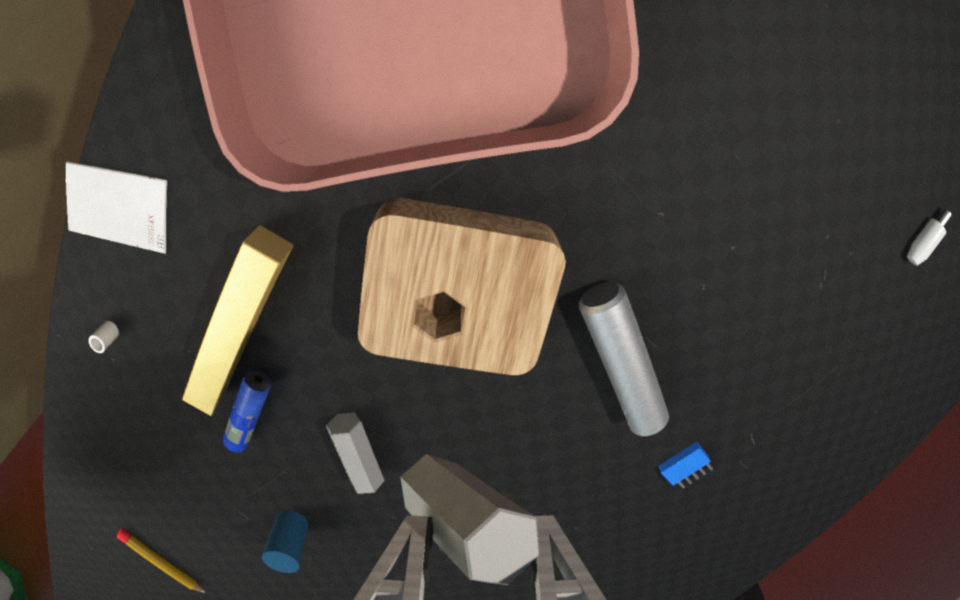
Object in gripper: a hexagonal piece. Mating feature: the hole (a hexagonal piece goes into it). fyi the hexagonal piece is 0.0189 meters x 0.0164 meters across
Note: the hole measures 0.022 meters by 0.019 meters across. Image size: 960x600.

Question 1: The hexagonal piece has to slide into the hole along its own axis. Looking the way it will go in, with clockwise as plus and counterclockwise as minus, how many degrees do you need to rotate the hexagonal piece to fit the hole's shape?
+11°
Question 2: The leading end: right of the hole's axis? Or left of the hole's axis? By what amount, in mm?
Right, 1.1 mm
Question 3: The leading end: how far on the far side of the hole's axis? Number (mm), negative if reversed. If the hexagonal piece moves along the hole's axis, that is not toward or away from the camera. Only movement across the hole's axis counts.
7.7
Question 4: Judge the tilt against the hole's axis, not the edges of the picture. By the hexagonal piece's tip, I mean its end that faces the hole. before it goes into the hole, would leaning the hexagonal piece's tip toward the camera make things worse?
no
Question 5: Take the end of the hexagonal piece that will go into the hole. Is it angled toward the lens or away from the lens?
Away from the lens
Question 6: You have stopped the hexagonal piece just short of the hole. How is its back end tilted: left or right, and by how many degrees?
Right, 21°
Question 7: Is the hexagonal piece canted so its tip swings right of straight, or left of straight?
Left
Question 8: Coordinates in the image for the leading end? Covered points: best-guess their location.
(430, 485)
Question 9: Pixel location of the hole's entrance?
(439, 317)
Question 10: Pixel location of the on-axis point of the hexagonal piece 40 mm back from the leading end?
(495, 541)
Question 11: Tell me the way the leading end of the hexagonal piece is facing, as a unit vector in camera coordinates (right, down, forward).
[-0.42, 0.01, 0.91]
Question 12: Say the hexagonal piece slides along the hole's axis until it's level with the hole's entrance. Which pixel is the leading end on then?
(440, 334)
